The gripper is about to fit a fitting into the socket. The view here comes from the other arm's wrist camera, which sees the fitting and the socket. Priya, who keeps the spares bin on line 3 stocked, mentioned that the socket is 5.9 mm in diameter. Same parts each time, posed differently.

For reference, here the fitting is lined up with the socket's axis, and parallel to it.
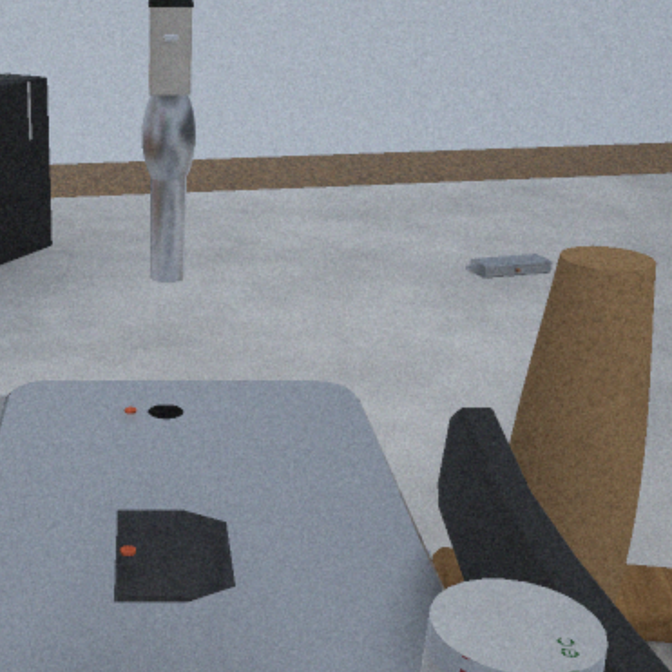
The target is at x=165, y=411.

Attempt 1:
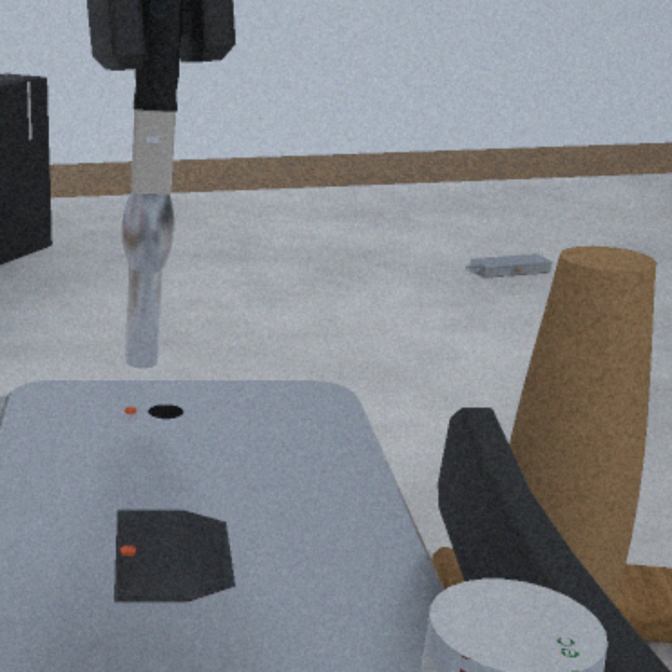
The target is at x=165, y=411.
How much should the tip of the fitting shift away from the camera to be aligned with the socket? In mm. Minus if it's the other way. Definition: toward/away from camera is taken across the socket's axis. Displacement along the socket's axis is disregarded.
0.7
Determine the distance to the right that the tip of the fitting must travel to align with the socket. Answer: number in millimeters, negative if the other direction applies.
4.1
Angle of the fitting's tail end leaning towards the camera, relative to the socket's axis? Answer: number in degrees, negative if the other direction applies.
0.6
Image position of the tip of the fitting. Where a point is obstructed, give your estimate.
x=141, y=362
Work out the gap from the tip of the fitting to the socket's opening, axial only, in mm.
8.9 mm

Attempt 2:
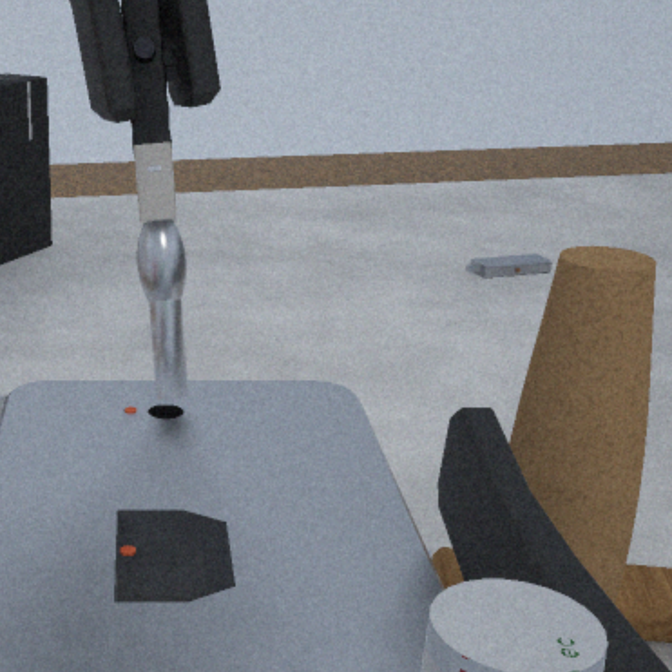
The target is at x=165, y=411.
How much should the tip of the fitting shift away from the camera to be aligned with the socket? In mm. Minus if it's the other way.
-0.3
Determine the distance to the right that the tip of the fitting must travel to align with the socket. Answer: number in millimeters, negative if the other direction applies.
-1.1
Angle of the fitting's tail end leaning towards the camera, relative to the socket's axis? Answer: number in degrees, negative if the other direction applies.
-19.7
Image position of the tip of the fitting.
x=172, y=397
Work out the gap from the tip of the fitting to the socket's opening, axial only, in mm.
2.3 mm

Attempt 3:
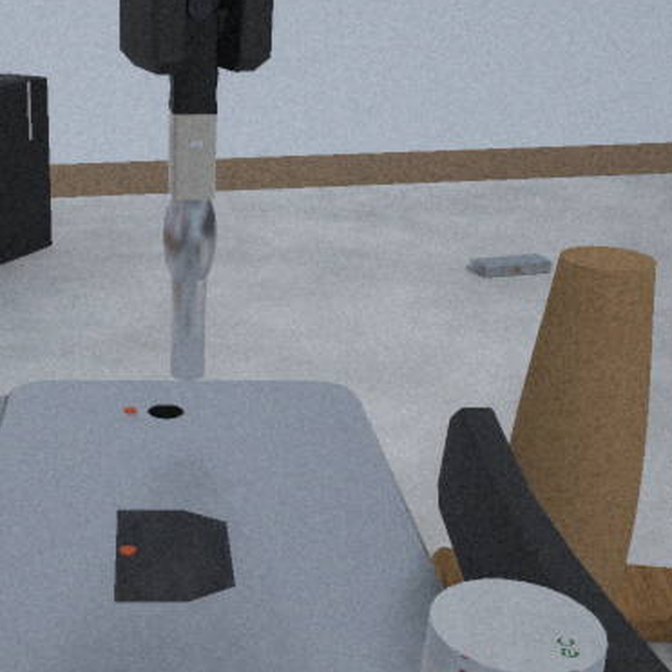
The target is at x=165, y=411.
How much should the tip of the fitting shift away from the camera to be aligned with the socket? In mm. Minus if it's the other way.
6.3
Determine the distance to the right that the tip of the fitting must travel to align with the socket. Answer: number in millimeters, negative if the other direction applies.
-3.4
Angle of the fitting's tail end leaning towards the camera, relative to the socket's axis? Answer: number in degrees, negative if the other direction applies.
0.0
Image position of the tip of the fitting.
x=187, y=374
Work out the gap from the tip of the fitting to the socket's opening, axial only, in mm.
9.2 mm

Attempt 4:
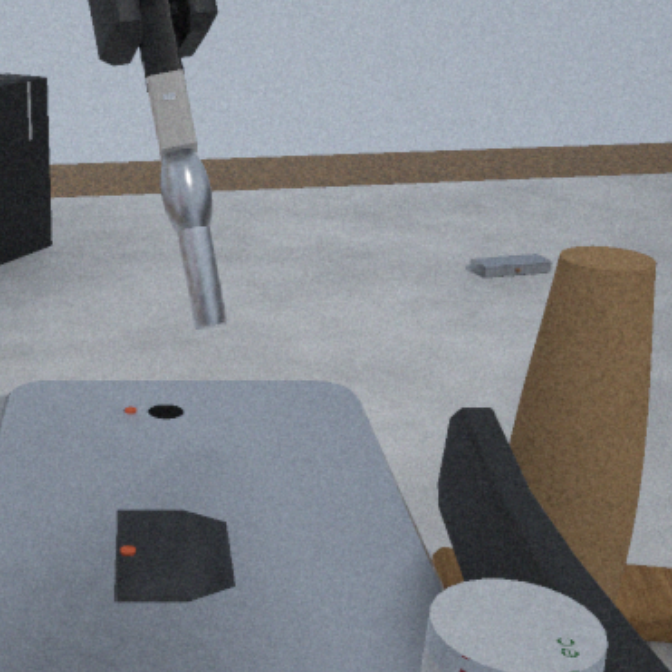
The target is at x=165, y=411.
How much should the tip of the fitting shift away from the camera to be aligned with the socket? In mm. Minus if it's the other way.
-2.4
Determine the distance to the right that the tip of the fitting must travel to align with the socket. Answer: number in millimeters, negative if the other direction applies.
-7.1
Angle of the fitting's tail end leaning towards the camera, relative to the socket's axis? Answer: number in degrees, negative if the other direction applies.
-24.6
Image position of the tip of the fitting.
x=211, y=326
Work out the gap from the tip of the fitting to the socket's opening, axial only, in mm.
14.0 mm

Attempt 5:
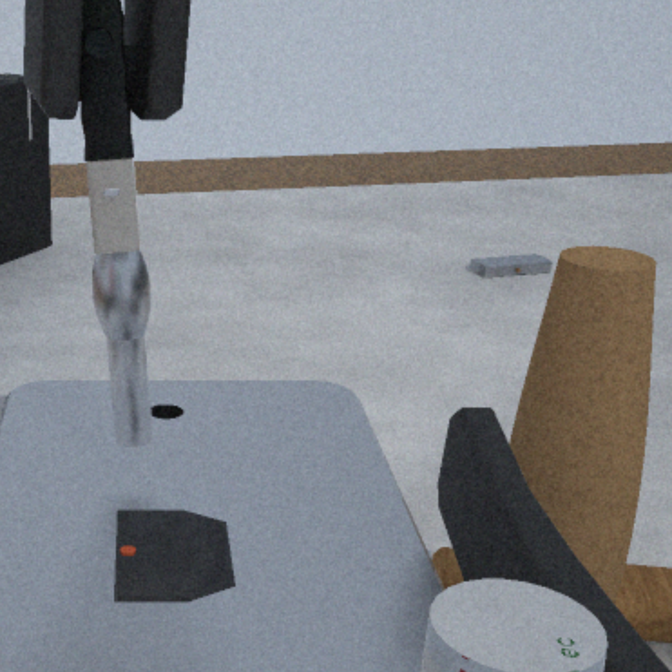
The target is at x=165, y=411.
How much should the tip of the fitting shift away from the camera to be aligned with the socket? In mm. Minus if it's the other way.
23.8
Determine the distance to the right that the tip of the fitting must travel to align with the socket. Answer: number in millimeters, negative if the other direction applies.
4.8
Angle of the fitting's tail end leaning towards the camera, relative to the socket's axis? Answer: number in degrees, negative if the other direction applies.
-2.3
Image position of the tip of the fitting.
x=134, y=440
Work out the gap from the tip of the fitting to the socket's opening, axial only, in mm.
6.0 mm

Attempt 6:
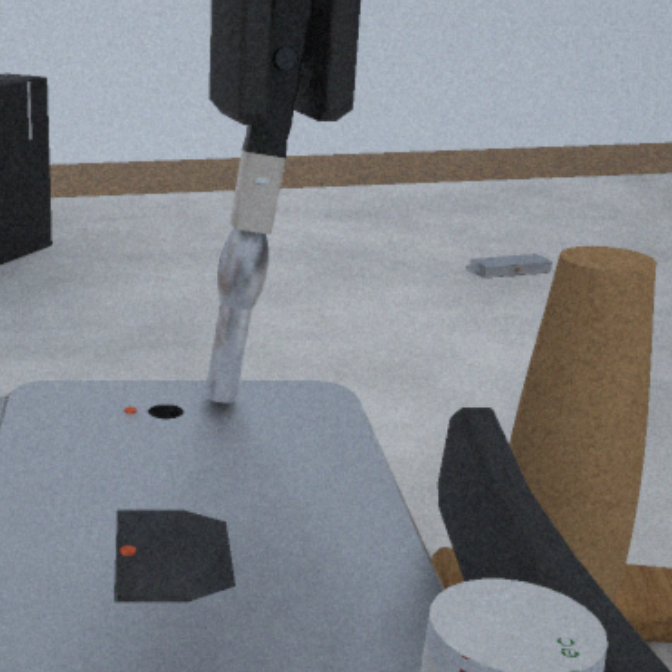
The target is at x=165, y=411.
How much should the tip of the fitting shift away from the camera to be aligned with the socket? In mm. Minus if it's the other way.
-4.4
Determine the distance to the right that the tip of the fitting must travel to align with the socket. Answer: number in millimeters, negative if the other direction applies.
-8.8
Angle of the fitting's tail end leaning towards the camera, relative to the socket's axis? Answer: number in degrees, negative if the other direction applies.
-8.6
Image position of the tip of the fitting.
x=219, y=398
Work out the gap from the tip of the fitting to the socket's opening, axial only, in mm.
0.7 mm

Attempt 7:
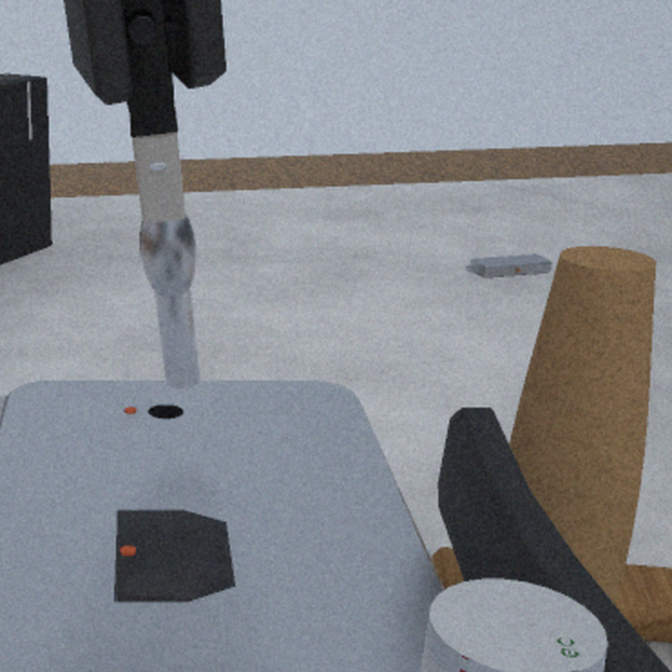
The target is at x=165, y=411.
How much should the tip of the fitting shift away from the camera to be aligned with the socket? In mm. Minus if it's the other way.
9.9
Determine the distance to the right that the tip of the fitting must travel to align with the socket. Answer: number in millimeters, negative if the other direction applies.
-2.7
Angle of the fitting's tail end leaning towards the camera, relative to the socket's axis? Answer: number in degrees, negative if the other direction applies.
10.0
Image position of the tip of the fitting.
x=183, y=379
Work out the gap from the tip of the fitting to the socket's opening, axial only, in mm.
9.7 mm
